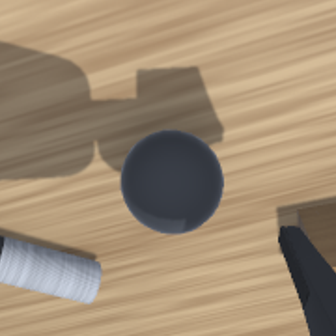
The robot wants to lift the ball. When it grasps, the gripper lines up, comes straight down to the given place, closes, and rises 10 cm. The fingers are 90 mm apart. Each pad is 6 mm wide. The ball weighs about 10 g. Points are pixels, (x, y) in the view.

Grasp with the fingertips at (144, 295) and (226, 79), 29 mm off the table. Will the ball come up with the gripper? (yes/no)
no
